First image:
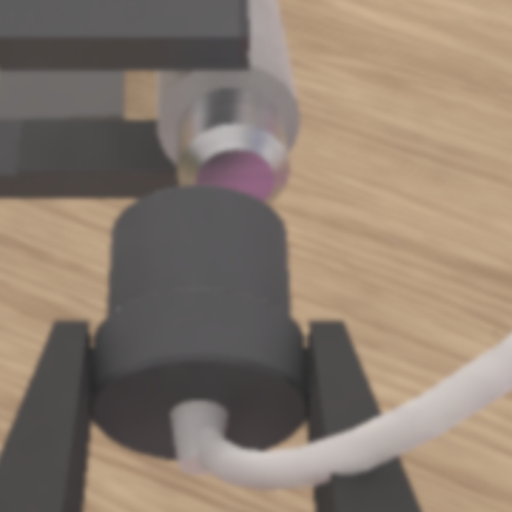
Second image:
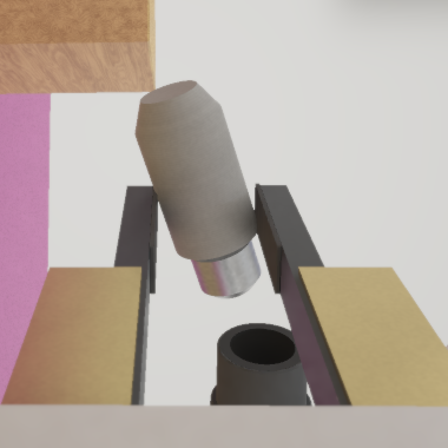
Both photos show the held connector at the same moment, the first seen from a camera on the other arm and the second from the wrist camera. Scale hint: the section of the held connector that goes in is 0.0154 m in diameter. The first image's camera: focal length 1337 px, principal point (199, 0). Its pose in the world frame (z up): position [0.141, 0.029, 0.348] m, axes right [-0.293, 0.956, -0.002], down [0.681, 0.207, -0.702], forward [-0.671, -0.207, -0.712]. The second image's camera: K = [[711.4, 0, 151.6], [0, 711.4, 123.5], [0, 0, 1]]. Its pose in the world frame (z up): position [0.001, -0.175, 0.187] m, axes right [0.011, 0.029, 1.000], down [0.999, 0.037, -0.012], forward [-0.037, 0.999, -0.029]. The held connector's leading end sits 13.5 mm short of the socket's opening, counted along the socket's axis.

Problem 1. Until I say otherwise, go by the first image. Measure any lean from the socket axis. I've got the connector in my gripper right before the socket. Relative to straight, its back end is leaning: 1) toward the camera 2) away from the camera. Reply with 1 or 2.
2
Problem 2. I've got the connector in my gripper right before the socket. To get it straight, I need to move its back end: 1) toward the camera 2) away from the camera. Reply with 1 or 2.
1
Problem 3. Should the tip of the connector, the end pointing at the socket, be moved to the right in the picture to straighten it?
No
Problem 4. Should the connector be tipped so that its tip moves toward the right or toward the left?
Its tip should move toward the left.
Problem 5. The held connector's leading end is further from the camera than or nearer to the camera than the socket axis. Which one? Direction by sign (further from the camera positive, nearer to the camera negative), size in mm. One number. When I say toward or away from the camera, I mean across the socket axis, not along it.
+7.0
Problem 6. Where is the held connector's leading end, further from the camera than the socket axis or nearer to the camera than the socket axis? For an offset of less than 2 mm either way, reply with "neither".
further
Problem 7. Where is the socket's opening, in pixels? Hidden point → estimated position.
(199, 235)
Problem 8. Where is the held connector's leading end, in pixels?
(235, 181)
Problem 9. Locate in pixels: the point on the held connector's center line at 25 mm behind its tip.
(224, 84)
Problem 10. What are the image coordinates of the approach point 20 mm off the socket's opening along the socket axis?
(199, 111)
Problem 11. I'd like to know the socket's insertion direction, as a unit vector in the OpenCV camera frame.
[0.00, 0.72, -0.70]
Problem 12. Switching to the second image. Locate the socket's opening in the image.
(262, 345)
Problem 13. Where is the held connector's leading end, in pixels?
(233, 285)
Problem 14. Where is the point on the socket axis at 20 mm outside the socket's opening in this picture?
(264, 270)
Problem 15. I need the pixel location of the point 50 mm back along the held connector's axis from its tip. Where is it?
(170, 98)
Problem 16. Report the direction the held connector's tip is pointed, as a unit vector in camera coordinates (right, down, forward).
[0.31, 0.91, 0.28]
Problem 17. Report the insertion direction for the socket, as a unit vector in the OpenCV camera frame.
[0.01, 0.97, 0.26]
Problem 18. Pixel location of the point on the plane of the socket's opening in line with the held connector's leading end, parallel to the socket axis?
(232, 334)
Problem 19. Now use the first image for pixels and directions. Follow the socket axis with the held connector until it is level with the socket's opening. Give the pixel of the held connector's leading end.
(237, 266)
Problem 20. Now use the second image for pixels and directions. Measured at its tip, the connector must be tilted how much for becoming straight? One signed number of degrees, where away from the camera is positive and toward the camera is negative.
-4.5°
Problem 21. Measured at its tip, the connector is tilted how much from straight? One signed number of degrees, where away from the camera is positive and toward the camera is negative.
+4.5°
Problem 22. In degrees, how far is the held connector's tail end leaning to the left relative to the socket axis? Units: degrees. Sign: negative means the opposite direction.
+17.1
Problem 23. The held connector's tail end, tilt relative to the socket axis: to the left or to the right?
left
